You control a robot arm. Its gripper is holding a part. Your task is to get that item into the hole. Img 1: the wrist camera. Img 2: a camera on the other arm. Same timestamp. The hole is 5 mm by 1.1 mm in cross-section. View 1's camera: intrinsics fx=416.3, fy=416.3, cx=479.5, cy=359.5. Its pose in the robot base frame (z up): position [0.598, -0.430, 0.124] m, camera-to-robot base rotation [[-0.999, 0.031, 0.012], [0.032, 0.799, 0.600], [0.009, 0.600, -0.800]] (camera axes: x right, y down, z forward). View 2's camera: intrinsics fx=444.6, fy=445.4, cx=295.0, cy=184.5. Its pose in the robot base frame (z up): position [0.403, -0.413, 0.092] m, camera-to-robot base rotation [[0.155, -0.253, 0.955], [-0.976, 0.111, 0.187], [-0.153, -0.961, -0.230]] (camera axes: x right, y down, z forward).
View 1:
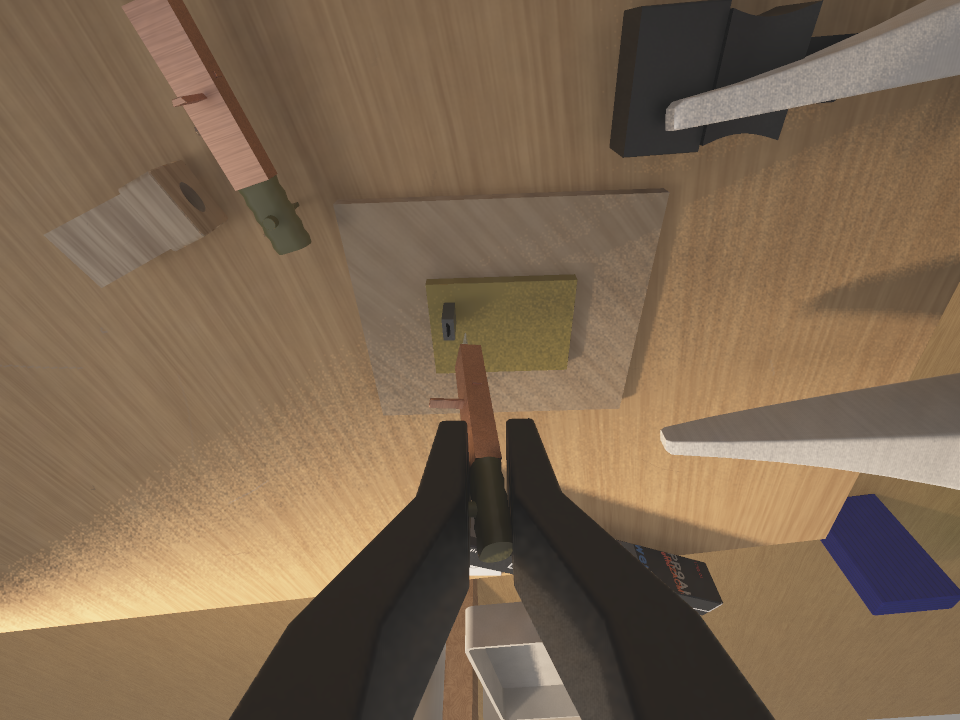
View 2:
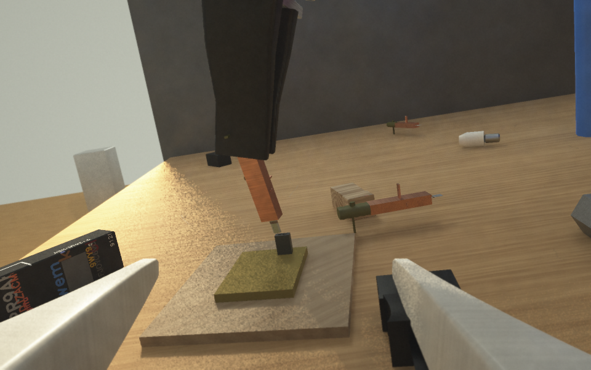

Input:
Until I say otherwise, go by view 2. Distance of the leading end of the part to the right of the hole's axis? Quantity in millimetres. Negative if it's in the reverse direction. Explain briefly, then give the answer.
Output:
Leading end at (277, 232), hole at (282, 234)
Gap along the axis ≈ 2.8 mm
Pushed straight in, it lands at (278, 238)
Its miss has a component of 4.6 px to the left
Scale that way ≈ 2.02 px/mm
Offset = 4.6 / 2.02 = 2.3 mm
Answer: -2.3

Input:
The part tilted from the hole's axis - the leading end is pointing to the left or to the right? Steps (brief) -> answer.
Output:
Leading end at (277, 232)
30 mm back along its center line: (257, 177)
If it were straight, that would be at (267, 173)
The difference has a component of 10.3 px to the left
At about 2.13 px/mm, that's 10.3 / 2.13 = 4.8 mm
Its rear end leans asin(4.8 / 30) = 9° that way, so its leading end points to the right
Answer: right

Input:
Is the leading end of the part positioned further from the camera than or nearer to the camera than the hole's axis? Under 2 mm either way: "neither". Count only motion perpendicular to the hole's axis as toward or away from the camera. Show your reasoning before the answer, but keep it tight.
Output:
View 2: leading end at (277, 232), hole at (282, 234)
View 1: leading end at (464, 337), hole at (448, 330)
Let g be the gap along the axis, d the offset away from view 2's camera, and s the offset to the right in view 2
s ≈ -2.3 mm
In view 2 it looks 1.1 mm out along the axis: 0.94 g + 0.33 d = 1.1
In view 1 it looks 5.0 mm across the axis (right is positive): -0.92 d - 0.39 s = 5.0
Solving: g = 2.7 mm, d = -4.5 mm
Answer: nearer

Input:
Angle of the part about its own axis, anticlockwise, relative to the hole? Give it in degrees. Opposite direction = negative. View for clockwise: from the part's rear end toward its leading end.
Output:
-13

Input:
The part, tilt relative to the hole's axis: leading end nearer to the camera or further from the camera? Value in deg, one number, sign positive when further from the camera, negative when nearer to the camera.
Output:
4
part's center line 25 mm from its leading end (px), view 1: (474, 402)
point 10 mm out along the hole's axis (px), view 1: (446, 349)
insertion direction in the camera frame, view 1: [-0.01, -0.60, 0.80]
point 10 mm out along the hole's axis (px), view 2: (279, 215)
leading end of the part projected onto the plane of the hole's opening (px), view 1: (464, 332)

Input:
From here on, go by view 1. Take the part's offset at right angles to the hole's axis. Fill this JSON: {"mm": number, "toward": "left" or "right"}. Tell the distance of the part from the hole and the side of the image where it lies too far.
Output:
{"mm": 5.0, "toward": "right"}
